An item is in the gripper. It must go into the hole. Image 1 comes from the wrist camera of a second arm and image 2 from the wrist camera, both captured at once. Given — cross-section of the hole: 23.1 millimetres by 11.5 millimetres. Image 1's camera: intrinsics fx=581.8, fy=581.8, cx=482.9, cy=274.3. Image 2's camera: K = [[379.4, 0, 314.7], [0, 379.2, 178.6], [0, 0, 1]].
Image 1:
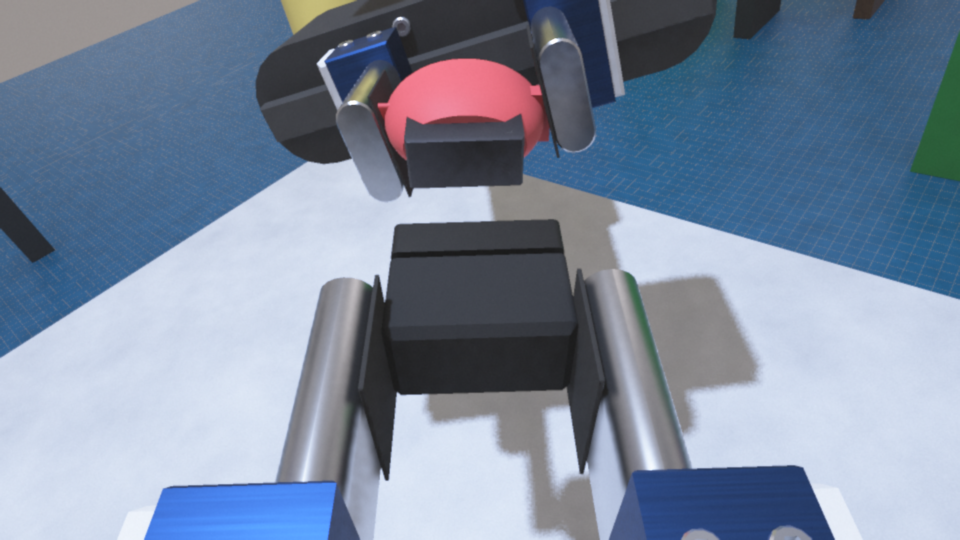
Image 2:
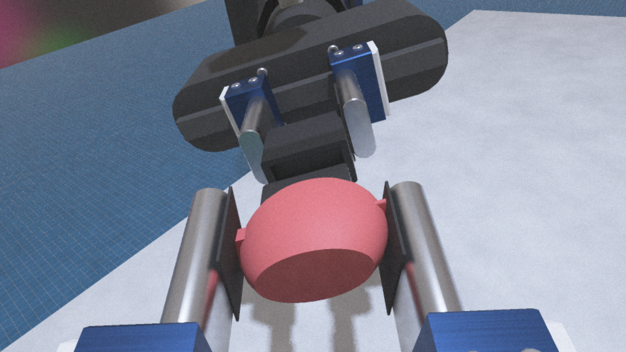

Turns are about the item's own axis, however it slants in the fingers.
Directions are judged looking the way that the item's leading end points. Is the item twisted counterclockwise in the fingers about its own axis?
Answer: Yes
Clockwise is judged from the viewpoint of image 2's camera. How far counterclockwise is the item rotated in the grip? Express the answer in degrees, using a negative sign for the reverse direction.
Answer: +16
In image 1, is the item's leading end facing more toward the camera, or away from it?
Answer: Toward
